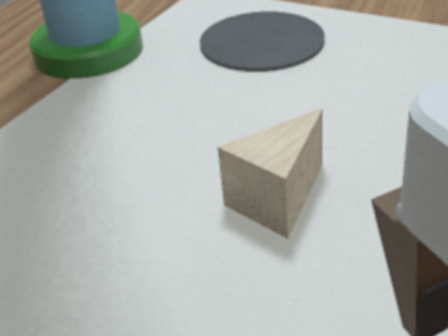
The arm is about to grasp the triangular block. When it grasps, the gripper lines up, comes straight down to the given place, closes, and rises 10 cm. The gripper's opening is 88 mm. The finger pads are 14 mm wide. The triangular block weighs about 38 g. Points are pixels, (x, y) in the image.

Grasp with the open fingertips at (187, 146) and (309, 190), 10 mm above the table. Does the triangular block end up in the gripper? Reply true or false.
true
